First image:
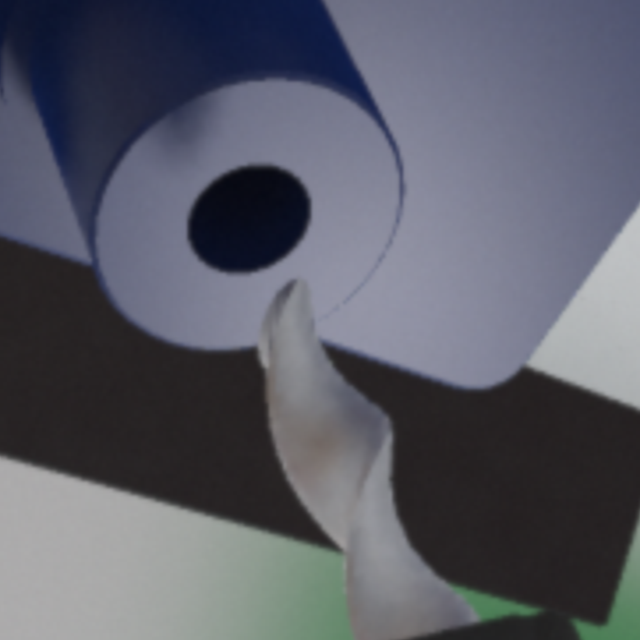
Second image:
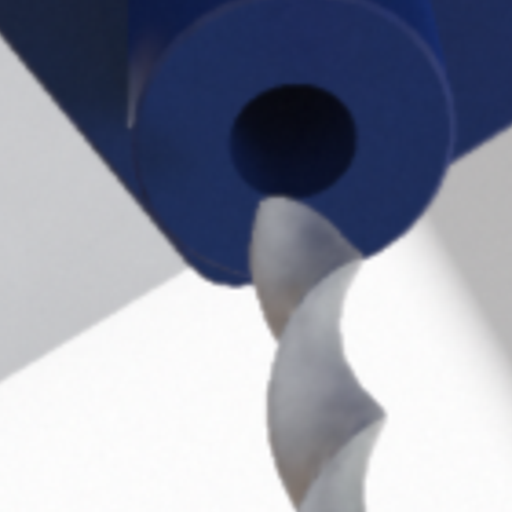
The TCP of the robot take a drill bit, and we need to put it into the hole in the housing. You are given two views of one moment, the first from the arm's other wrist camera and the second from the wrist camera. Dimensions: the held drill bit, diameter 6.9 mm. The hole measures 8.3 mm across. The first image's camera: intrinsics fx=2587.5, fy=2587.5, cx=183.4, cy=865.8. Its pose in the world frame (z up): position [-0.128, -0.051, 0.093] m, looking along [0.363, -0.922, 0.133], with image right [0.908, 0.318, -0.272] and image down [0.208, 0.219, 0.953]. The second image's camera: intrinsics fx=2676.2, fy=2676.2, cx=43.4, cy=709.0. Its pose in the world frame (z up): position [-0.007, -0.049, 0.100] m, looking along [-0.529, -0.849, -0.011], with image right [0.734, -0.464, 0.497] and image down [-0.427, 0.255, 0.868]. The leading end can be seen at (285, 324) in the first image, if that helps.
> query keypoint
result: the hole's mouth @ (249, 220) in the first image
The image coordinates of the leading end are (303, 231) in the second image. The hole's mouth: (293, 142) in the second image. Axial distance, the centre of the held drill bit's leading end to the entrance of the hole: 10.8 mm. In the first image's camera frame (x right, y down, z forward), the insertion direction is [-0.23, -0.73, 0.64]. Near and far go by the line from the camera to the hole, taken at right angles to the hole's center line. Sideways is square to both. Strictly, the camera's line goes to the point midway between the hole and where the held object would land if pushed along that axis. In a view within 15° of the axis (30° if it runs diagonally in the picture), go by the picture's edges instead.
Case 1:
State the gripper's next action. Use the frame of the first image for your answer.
It's lined up and straight, so push it straight in.
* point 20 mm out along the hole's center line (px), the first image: (332, 412)
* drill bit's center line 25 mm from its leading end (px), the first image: (399, 592)
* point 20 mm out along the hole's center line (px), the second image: (313, 300)
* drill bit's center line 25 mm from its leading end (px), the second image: (331, 457)
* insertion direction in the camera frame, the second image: [0.01, -0.63, 0.77]
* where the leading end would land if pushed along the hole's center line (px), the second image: (292, 149)
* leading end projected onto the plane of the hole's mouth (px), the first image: (242, 223)
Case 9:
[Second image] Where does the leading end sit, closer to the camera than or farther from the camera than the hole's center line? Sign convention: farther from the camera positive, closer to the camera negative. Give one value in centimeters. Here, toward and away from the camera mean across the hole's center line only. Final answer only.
0.1
